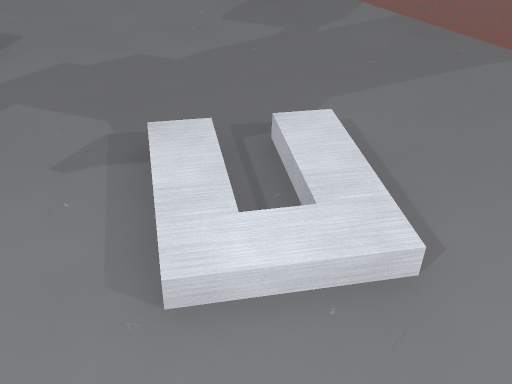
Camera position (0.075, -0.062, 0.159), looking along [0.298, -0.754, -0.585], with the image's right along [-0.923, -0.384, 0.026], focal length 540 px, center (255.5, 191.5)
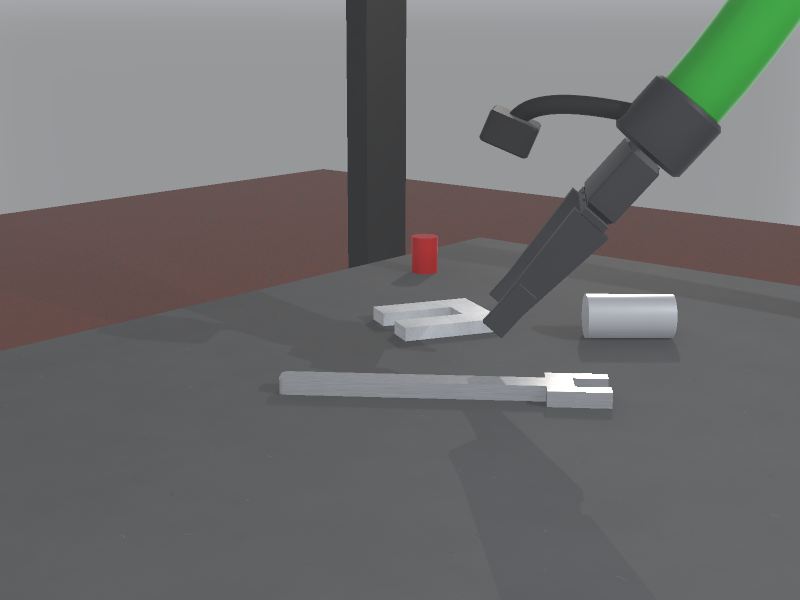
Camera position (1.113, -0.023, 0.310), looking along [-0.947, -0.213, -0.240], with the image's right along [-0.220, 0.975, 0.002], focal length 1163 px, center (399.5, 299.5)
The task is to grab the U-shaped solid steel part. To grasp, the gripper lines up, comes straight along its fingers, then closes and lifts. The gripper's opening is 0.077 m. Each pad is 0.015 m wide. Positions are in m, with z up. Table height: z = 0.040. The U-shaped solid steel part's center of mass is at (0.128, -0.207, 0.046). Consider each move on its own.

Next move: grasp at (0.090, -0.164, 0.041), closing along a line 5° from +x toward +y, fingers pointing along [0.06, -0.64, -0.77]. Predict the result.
A finger hits the U-shaped solid steel part on the way in.

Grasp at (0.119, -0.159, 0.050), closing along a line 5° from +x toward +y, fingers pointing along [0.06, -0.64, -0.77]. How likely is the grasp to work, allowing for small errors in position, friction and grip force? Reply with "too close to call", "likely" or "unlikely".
unlikely
